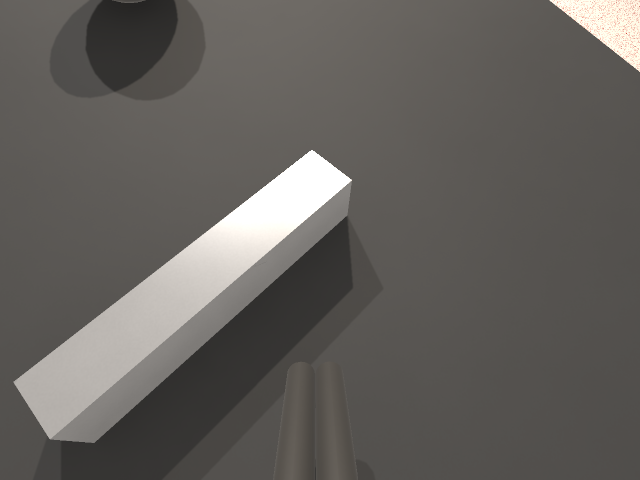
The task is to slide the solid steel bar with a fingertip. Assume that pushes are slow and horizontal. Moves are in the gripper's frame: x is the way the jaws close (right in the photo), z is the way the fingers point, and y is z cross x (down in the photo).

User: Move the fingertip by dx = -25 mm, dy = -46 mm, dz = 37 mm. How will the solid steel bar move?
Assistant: It slides, and turns counterclockwise by about 25° (seen from above).
